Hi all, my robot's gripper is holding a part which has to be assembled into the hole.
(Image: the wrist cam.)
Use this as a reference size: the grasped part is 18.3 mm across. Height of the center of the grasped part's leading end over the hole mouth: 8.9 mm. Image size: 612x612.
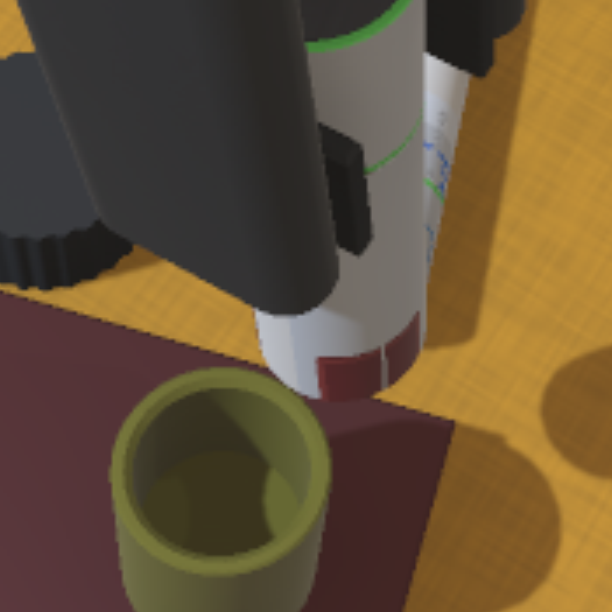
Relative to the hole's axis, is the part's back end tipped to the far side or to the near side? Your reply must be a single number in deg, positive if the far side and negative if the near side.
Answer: 2
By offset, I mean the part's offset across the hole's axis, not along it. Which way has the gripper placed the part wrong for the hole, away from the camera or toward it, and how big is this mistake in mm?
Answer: Away from the camera, 13.8 mm.
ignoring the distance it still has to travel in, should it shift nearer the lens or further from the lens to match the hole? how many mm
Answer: nearer the lens, 13.8 mm
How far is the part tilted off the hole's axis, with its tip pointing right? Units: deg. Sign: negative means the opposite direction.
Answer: 6
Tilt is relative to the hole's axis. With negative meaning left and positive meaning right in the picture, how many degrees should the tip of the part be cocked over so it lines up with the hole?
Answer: -6°
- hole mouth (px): [222, 467]
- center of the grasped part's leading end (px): [342, 326]
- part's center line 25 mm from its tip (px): [331, 210]
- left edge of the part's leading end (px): [258, 322]
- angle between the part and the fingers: 2°
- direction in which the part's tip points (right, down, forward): [-0.03, 0.53, 0.85]
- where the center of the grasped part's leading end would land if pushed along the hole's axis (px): [336, 358]
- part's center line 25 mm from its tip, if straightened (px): [358, 219]
